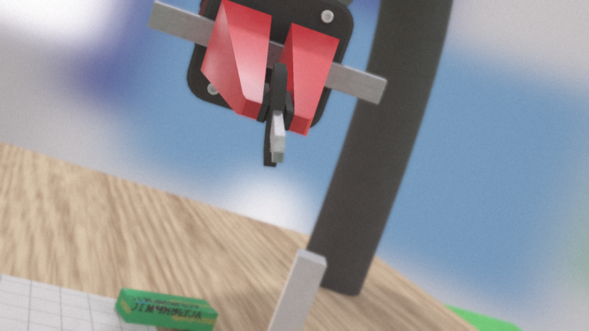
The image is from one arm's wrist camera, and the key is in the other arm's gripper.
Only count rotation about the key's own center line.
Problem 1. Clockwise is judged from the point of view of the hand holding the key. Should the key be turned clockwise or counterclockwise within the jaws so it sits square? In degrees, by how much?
Counterclockwise, 11.7°
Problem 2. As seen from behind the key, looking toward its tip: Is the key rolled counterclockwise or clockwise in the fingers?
Clockwise
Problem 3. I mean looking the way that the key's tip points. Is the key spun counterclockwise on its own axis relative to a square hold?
No
